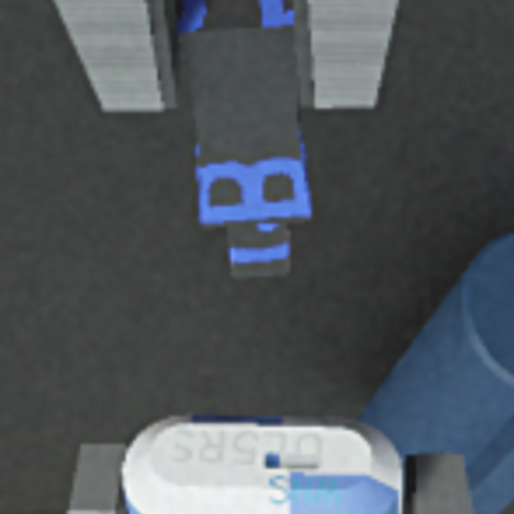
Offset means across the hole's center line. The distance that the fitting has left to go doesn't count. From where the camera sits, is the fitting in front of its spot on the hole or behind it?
behind
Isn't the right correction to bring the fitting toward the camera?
Yes
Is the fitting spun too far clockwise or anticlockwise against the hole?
anticlockwise
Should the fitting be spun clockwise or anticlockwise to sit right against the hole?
clockwise
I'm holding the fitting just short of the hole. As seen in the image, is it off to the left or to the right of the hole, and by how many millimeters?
To the left, 1.0 mm
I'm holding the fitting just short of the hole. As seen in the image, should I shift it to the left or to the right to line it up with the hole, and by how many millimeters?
To the right, 1.0 mm
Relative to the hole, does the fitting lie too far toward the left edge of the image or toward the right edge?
It lies too far toward the left edge.
